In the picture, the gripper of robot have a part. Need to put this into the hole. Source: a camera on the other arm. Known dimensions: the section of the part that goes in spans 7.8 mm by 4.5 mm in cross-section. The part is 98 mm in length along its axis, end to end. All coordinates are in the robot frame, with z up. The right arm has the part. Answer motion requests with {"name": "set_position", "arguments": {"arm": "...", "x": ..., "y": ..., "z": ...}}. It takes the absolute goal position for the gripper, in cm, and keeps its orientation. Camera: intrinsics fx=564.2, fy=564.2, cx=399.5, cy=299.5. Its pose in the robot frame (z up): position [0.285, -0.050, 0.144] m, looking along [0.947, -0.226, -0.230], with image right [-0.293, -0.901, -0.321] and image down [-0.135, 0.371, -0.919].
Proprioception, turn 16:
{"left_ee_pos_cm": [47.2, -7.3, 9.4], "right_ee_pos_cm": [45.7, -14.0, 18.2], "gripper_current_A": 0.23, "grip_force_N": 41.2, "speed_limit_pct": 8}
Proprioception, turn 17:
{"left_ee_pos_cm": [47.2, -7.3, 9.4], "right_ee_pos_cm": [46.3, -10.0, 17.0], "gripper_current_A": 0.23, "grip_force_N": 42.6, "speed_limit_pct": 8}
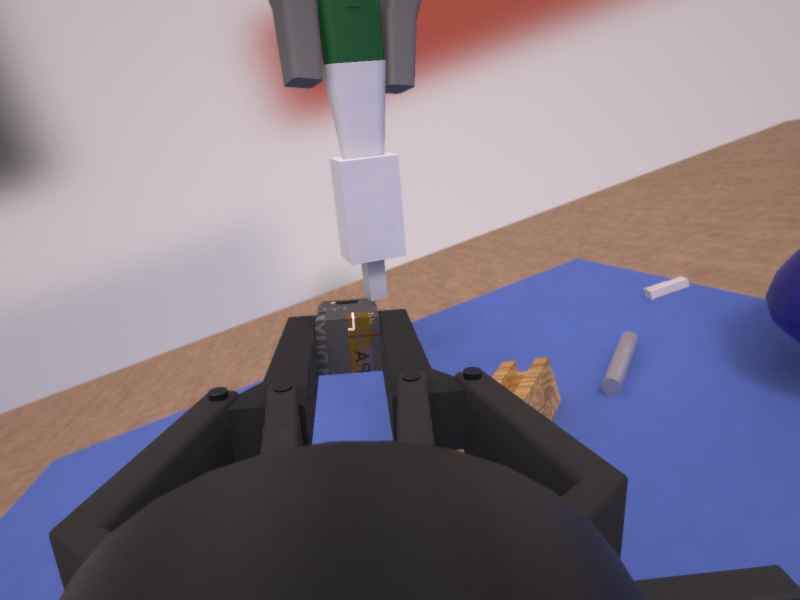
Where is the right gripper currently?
[46.3, -10.0, 17.0]
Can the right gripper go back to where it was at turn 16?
{"name": "set_position", "arguments": {"arm": "right", "x": 45.7, "y": -14.0, "z": 18.2}}
